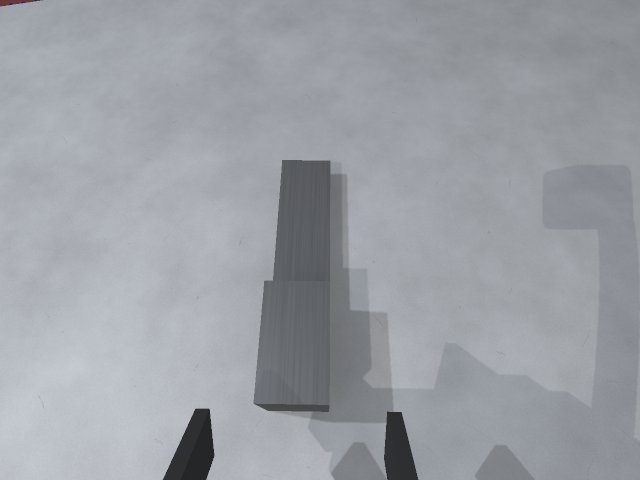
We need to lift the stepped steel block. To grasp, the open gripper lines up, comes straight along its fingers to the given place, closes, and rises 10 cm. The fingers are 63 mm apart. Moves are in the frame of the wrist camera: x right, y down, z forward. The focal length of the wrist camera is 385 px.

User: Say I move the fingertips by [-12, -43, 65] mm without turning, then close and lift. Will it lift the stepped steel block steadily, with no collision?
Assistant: Yes.

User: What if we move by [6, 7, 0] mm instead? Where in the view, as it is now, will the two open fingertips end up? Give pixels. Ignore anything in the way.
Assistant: [227, 449] and [400, 453]

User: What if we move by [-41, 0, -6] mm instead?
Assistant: [90, 439] and [269, 442]

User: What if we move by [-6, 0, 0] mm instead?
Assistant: [196, 431] and [369, 434]
